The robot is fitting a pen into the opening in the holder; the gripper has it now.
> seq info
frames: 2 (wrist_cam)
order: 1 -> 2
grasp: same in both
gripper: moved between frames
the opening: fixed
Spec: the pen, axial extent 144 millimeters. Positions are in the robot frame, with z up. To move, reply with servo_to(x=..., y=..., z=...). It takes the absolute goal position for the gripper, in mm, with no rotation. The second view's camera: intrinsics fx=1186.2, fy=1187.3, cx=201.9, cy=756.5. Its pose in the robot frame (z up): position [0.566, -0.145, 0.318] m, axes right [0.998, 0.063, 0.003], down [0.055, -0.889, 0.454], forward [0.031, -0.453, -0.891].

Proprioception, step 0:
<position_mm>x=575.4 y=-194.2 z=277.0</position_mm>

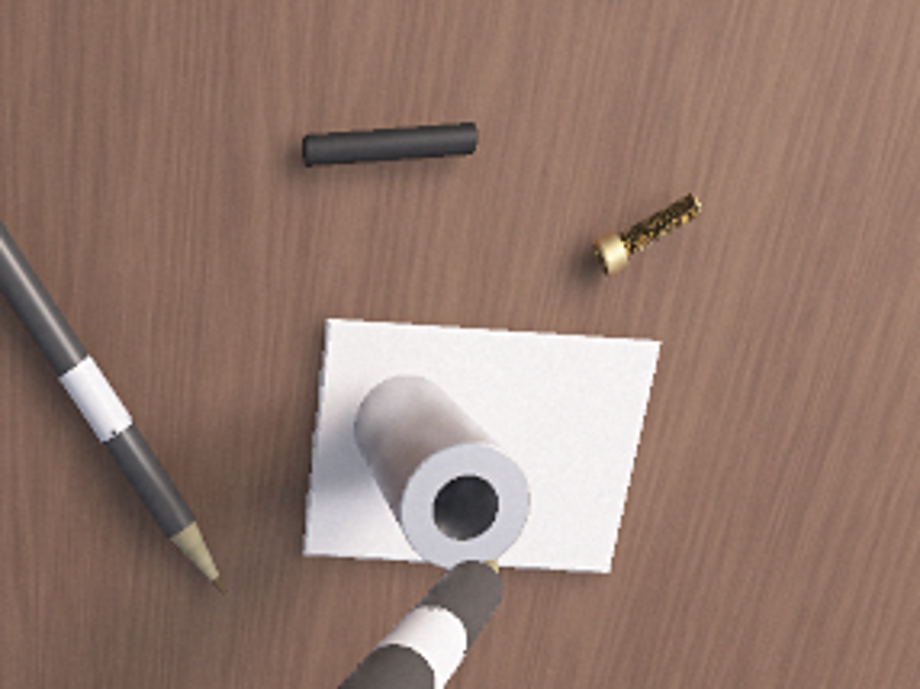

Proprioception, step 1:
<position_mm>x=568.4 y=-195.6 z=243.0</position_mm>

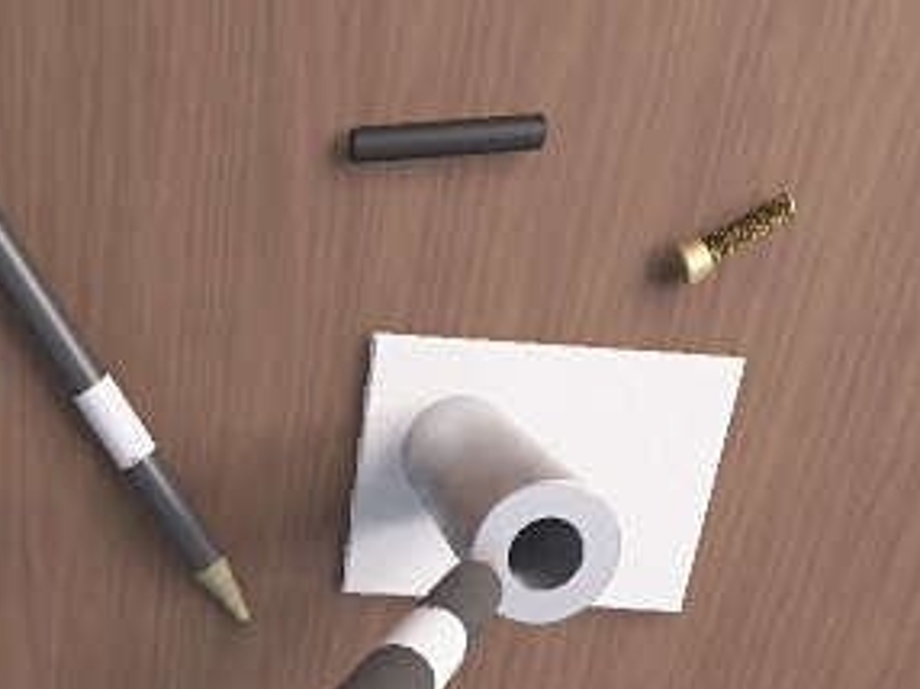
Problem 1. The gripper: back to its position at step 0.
servo_to(x=575.4, y=-194.2, z=277.0)
